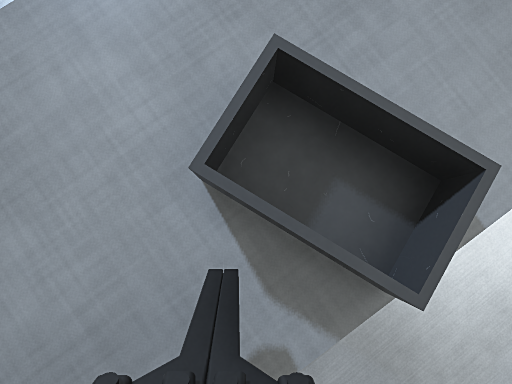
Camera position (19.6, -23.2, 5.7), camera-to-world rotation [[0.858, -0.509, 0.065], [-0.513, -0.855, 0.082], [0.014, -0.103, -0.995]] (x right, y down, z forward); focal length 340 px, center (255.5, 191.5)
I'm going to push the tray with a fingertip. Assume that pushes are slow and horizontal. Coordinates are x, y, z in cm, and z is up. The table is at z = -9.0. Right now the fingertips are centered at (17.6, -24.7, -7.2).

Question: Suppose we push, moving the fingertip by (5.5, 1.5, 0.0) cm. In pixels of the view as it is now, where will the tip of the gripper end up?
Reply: (328, 180)

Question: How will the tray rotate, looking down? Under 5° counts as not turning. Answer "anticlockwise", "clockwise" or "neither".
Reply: neither
